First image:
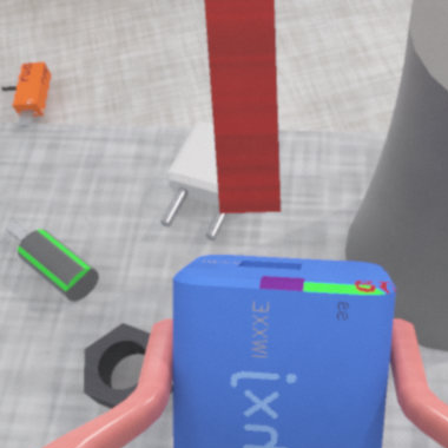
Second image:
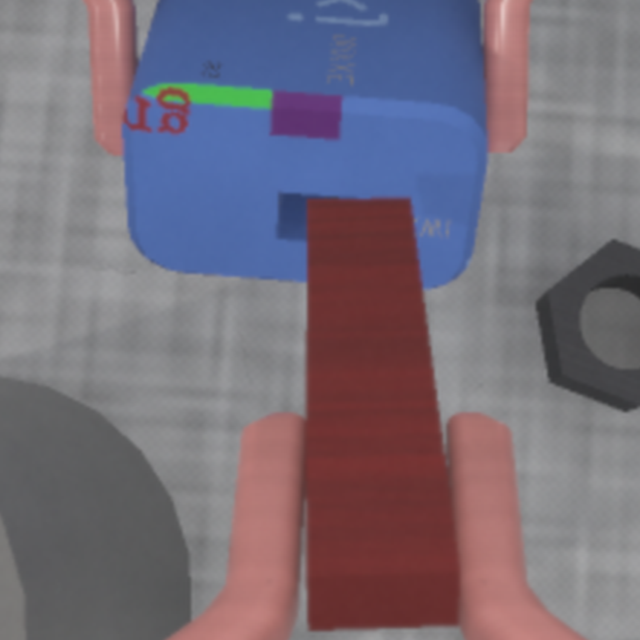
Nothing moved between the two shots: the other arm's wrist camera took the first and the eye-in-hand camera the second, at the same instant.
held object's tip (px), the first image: [251, 209]
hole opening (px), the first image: [270, 264]
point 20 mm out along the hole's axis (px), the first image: [274, 166]
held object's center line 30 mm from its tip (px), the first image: [242, 33]
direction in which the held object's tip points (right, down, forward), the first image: [0.03, 0.93, 0.36]
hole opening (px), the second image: [330, 220]
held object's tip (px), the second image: [359, 221]
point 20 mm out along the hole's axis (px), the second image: [320, 333]
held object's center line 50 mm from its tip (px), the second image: [379, 538]
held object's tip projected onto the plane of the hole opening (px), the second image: [363, 156]
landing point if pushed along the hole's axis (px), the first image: [249, 272]

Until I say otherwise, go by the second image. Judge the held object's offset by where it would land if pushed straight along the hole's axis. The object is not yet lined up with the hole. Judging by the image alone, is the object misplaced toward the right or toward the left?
Toward the right

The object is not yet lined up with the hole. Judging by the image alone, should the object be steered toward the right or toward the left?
Toward the left

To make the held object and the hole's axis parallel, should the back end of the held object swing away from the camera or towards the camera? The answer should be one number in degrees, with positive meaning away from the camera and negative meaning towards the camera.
+9

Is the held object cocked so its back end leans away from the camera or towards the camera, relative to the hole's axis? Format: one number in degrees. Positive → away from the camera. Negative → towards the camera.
-9

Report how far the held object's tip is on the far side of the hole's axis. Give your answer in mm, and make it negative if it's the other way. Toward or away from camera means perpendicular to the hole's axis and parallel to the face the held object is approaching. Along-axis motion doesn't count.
-9.7

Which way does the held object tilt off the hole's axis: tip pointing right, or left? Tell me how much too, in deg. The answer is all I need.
left, 3°

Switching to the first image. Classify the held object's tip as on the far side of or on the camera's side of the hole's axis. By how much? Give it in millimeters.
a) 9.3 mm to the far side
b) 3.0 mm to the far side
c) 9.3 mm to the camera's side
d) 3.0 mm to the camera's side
c
